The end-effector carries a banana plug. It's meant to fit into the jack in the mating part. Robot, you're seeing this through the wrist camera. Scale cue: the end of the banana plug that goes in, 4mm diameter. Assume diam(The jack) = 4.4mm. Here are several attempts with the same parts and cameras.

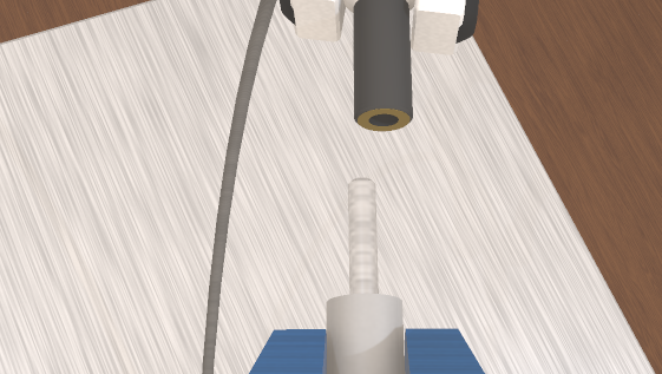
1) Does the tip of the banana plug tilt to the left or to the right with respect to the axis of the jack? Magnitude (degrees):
Left, 1 degree
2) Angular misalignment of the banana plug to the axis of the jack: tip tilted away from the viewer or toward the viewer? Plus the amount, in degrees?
Away, 1 degree

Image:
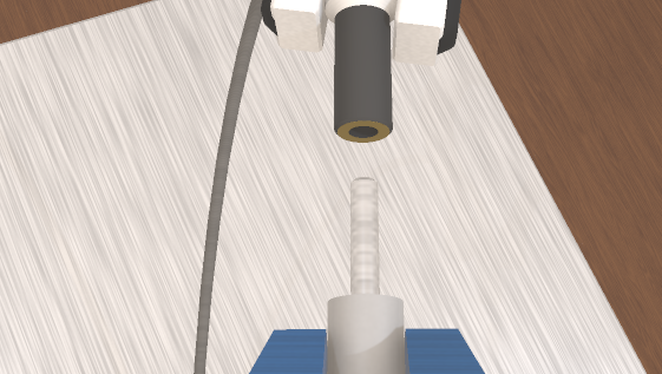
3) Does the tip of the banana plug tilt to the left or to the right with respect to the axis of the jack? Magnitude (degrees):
0 degrees
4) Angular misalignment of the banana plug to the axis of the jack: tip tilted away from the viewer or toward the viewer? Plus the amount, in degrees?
0 degrees

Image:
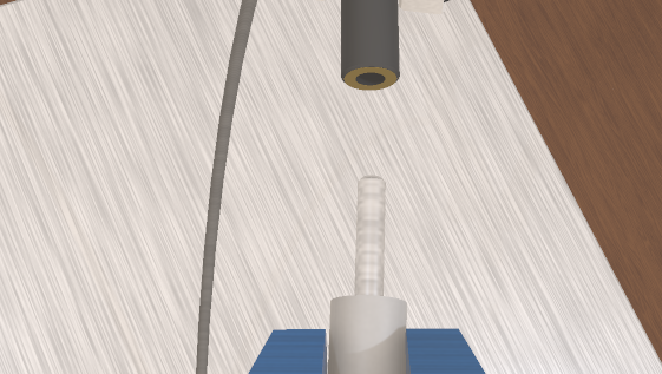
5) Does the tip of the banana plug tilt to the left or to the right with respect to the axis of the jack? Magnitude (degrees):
Right, 2 degrees
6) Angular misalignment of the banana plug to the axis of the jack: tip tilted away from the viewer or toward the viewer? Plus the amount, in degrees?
0 degrees

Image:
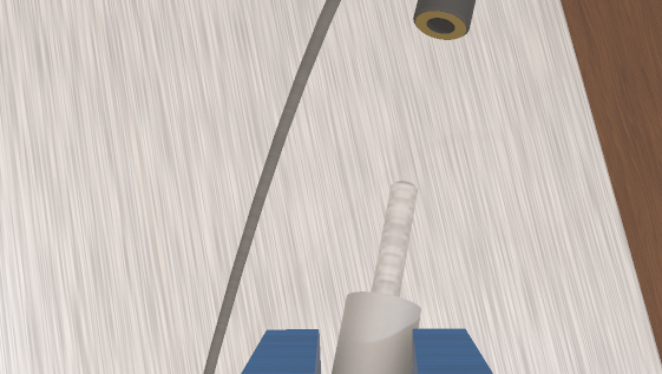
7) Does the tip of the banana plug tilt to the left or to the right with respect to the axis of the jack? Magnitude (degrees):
Left, 3 degrees
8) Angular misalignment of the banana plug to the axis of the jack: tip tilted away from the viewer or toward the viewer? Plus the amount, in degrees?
Away, 2 degrees

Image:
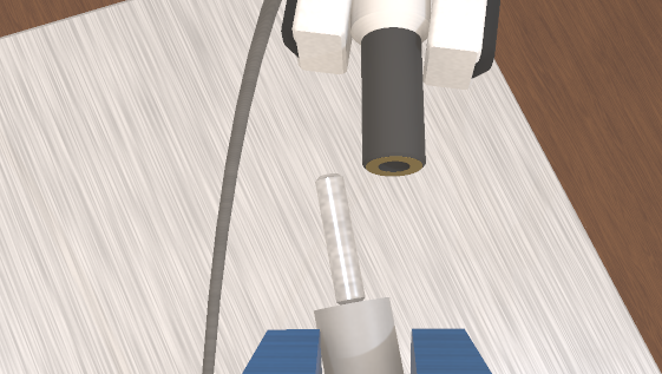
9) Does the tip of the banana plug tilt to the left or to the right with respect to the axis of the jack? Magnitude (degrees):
Left, 10 degrees
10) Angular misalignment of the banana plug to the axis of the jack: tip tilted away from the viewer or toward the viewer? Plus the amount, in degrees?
Toward, 9 degrees

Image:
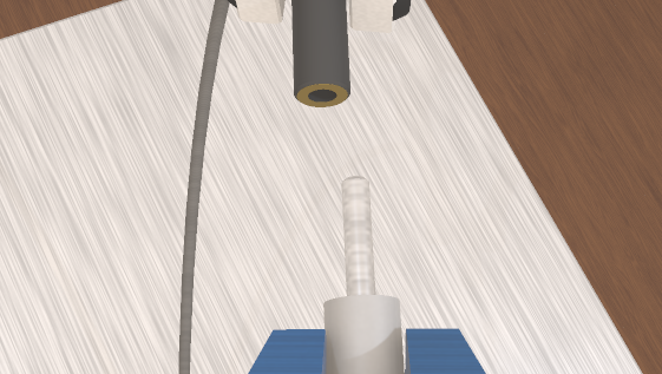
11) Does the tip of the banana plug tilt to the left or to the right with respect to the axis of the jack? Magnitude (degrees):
0 degrees
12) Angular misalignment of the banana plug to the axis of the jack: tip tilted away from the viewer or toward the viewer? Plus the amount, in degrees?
Toward, 2 degrees

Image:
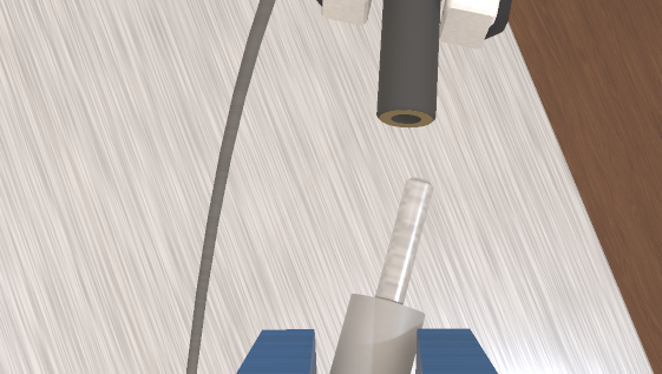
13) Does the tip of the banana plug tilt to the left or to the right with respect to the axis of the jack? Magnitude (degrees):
Right, 12 degrees
